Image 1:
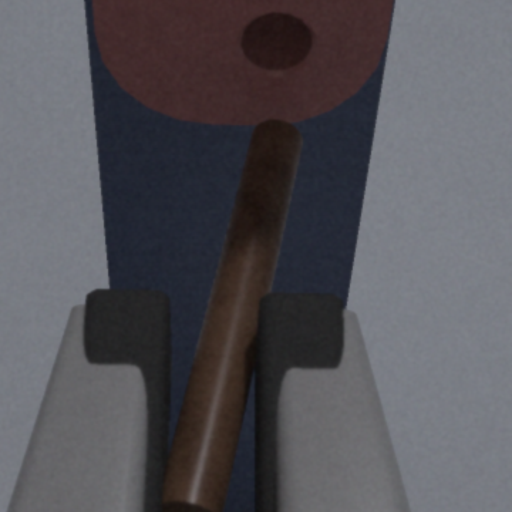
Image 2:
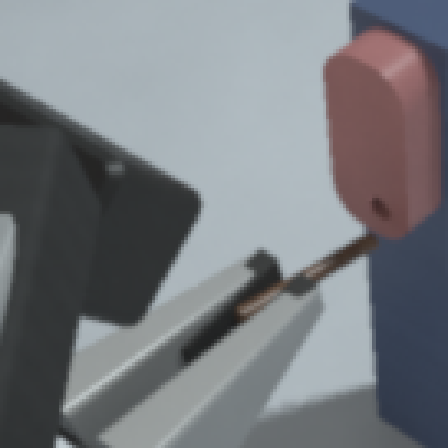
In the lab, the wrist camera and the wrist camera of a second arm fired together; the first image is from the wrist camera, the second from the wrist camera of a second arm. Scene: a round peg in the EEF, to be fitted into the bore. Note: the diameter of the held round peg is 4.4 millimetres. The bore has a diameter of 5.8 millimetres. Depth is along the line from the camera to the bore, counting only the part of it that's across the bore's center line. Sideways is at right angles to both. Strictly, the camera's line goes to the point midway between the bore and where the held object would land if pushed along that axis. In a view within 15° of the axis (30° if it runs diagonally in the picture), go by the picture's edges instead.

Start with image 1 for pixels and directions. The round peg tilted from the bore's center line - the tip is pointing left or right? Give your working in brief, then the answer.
Tip at (277,139)
30 mm back along its center line: (208,428)
If it were straight, that would be at (284,441)
The difference has a component of 75.4 px left
At about 14.67 px/mm, that's 75.4 / 14.67 = 5.1 mm
Its rear end leans asin(5.1 / 30) = 10° that way, so its tip points right
=> right
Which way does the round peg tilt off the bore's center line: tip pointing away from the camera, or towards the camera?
away
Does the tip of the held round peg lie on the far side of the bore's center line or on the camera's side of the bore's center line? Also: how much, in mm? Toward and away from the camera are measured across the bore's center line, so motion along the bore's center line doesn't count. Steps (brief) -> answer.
Image 1: tip at (277,139), bore at (276,45)
Image 2: tip at (372,239), bore at (379,209)
Let g be the gap along the axis, d the offset away from image 1's camera, and s the offset to the right in image 1
s ≈ -0.2 mm
In image 1 it looks 7.8 mm out along the axis: 0.62 g + 0.78 d = 7.8
In image 2 it looks 5.8 mm out along the axis: 0.85 g + 0.4 d - 0.34 s = 5.8
Solving: g = 3.3 mm, d = 7.4 mm
=> 7.4 mm to the far side
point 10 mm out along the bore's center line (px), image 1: (279,128)
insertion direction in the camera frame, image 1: [0.02, -0.78, 0.62]
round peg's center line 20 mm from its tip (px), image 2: (303,280)
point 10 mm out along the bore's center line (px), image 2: (350,232)
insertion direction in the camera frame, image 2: [0.60, -0.52, 0.60]
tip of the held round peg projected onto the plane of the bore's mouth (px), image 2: (382,232)
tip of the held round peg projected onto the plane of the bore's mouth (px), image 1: (276,113)
